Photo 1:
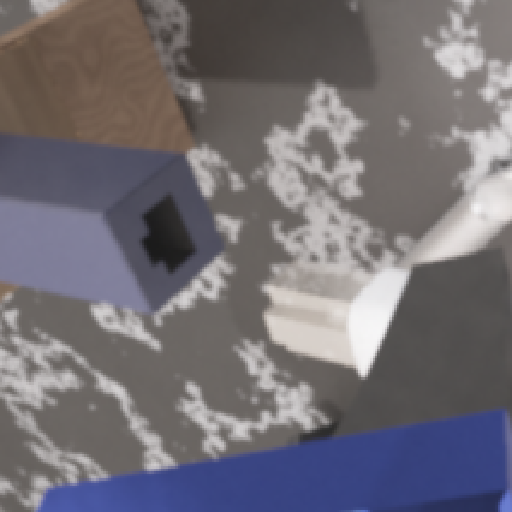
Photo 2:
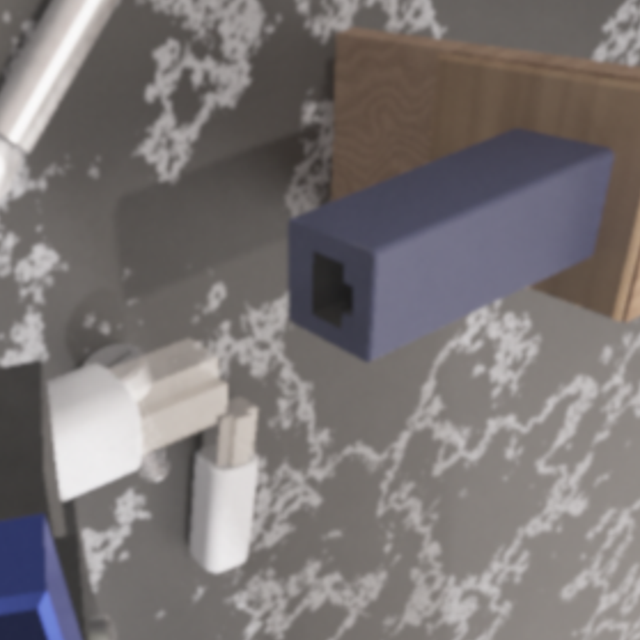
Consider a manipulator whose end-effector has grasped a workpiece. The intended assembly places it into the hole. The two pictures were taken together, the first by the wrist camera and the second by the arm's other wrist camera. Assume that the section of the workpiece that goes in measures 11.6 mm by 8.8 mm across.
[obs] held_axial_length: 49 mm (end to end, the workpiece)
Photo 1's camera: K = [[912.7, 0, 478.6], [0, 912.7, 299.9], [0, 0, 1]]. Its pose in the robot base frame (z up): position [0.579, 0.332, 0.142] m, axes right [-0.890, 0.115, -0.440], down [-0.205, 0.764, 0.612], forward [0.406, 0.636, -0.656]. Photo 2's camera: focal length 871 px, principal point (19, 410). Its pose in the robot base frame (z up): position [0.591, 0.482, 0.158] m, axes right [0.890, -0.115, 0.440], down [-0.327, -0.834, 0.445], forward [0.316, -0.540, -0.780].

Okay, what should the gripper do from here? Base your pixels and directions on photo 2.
Turn the workpiece 2.7 degrees counterclockwise, as seen from its back end. Move the workpiece 5 mm toward the top of the picture and 8 mm to the far side. Then slide it straight in.
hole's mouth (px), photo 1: (170, 234)
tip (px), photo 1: (290, 304)
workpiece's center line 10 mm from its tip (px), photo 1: (347, 317)
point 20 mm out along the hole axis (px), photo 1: (262, 249)
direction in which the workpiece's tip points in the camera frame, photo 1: [-0.89, -0.18, 0.42]
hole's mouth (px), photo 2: (327, 290)
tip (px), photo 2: (204, 380)
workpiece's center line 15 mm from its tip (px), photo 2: (117, 415)
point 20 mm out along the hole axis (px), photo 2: (230, 332)
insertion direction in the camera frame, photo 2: [0.88, -0.38, 0.28]
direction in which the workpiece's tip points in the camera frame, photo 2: [0.89, -0.35, 0.30]
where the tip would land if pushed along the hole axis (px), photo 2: (371, 304)
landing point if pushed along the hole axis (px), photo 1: (132, 273)
